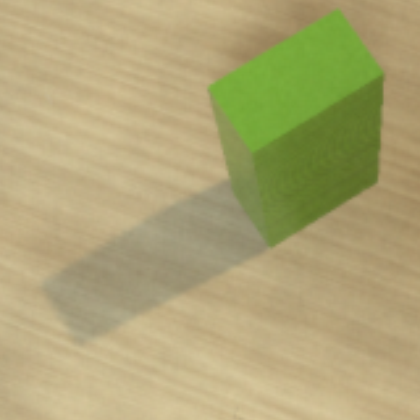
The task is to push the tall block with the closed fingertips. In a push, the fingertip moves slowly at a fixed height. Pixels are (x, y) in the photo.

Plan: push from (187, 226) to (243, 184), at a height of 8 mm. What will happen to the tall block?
It slides, and turns clockwise by about 10° (seen from above).

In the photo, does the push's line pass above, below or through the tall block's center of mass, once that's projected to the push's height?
Above it

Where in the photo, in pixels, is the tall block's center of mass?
(301, 139)

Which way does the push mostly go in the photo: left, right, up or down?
right
